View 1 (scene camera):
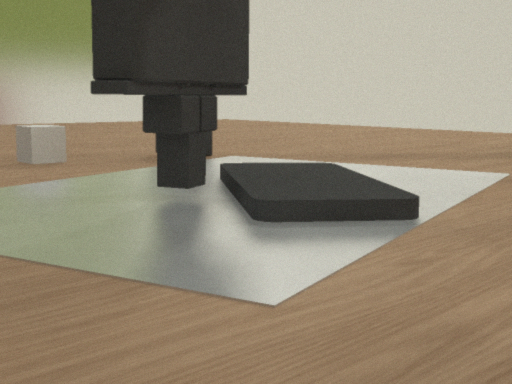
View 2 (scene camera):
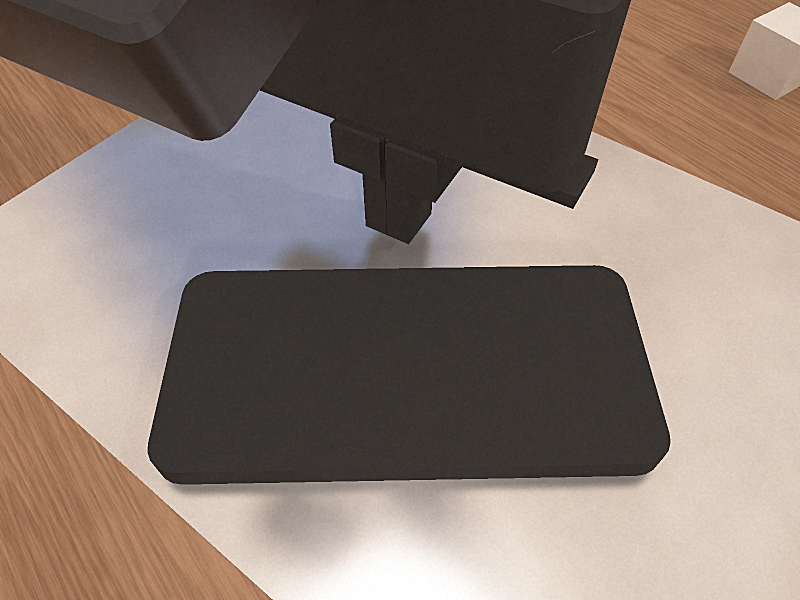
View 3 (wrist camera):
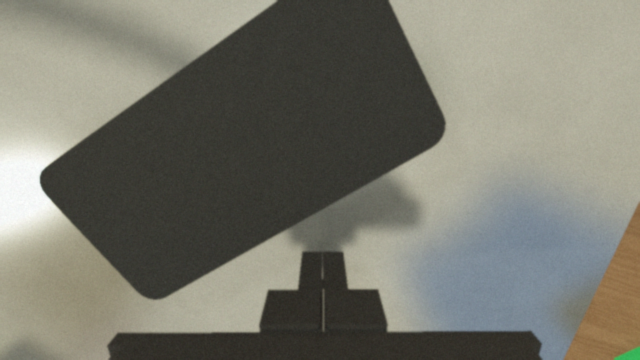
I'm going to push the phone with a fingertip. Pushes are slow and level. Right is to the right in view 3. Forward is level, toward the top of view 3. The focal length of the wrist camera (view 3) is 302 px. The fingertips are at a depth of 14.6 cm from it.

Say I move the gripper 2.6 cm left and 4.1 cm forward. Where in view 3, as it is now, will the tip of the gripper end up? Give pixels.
(263, 187)

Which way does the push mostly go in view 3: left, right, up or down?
up

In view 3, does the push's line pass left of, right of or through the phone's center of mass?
Through it

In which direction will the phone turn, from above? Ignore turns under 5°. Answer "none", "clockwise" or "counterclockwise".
none

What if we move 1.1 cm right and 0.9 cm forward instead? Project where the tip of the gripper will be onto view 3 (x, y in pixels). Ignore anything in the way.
(345, 252)

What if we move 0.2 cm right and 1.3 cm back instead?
(327, 291)

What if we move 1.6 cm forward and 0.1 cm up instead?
(322, 239)

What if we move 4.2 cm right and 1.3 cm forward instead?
(411, 243)
